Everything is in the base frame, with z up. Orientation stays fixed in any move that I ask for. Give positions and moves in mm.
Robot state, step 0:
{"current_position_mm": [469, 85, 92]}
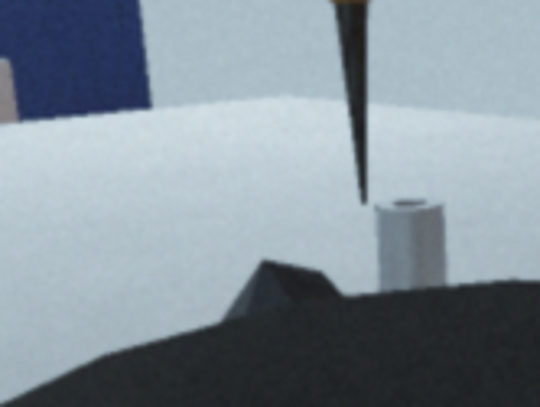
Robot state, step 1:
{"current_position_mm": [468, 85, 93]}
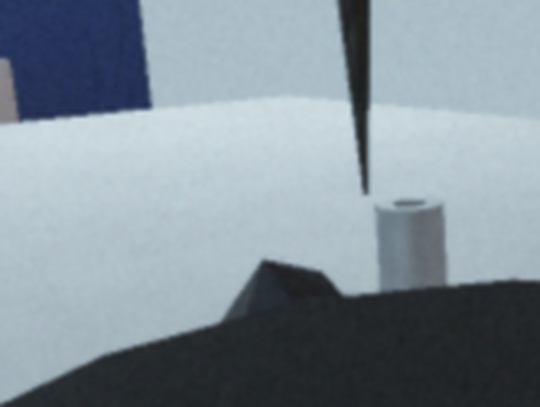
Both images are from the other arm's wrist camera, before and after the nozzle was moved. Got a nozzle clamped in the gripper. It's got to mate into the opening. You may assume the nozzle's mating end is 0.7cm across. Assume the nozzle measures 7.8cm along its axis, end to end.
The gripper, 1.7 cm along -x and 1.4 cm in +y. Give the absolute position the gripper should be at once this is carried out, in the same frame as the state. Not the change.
[451, 99, 93]
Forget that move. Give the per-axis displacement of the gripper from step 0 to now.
[-1, 0, 1]
